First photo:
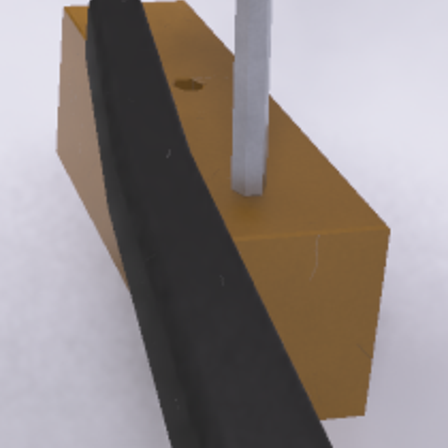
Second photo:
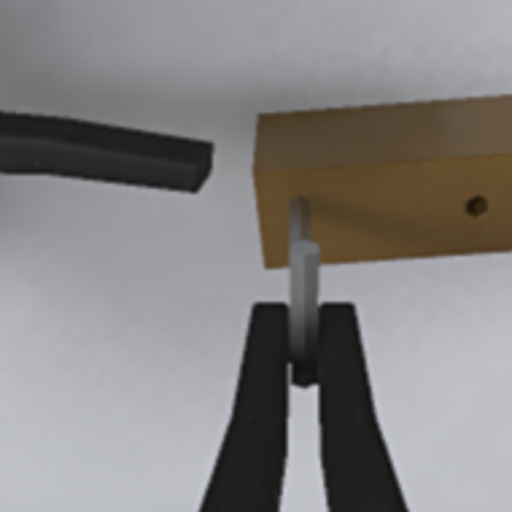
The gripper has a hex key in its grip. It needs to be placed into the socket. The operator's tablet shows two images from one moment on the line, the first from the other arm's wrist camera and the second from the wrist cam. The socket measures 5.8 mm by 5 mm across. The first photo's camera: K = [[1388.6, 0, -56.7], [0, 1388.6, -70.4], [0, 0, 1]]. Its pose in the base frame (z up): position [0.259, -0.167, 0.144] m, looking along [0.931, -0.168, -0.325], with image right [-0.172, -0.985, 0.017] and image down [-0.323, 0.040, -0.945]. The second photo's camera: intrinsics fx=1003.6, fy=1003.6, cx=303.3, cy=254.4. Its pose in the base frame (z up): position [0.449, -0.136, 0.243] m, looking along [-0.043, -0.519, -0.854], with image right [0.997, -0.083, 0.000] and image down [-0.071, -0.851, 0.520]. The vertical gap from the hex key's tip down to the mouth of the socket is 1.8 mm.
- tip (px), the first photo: x=248, y=189
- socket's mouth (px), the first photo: x=188, y=83
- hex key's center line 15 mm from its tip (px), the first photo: x=251, y=101
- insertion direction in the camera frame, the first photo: [-0.02, 0.95, 0.33]
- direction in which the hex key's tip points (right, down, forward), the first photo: [0.04, 0.95, 0.32]
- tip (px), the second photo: x=299, y=204
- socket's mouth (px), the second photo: x=477, y=207
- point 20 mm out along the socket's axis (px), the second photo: x=491, y=250
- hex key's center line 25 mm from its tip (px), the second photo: x=300, y=254
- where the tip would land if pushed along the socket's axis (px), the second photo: x=299, y=201
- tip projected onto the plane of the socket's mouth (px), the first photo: x=247, y=200
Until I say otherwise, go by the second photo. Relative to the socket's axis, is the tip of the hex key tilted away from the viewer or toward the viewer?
away
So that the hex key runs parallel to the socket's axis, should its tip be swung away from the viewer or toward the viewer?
toward
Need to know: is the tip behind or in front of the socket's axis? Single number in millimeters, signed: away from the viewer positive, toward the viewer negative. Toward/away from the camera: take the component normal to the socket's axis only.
-8.9
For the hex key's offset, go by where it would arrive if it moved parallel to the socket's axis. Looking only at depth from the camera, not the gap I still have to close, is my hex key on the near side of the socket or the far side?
It's on the near side.
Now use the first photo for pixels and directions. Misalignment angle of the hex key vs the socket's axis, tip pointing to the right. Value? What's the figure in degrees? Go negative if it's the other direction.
4
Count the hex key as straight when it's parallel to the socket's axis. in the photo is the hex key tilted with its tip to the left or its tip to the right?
right
